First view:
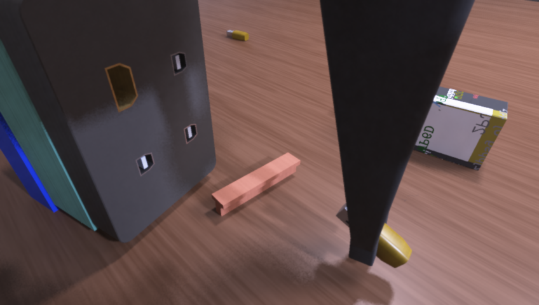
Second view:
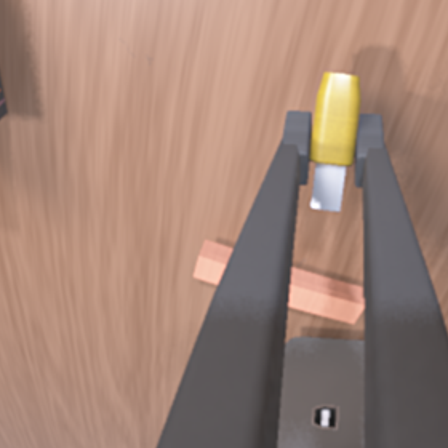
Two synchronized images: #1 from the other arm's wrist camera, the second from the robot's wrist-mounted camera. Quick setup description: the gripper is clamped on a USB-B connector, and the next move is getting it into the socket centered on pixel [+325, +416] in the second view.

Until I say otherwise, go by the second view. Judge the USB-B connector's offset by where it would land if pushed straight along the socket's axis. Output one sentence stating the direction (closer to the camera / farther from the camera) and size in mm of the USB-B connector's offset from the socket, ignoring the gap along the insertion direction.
The USB-B connector is 12.4 mm farther from the camera.
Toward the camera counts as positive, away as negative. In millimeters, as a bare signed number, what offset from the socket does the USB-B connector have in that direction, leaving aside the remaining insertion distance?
-12.4
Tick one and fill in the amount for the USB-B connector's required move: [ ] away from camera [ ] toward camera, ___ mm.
Toward camera, 12.4 mm
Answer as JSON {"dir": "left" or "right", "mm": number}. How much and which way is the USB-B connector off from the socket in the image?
{"dir": "left", "mm": 2.6}
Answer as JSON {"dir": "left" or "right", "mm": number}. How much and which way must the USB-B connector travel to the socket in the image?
{"dir": "right", "mm": 2.6}
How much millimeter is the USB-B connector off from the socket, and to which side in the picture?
2.6 mm to the left
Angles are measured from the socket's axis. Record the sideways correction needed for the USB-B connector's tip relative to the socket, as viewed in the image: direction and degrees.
Right, 4.5°
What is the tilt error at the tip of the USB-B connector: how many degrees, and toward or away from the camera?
24.4° toward the camera
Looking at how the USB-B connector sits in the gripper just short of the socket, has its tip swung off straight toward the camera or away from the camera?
Its tip has swung 24.4° toward the camera.
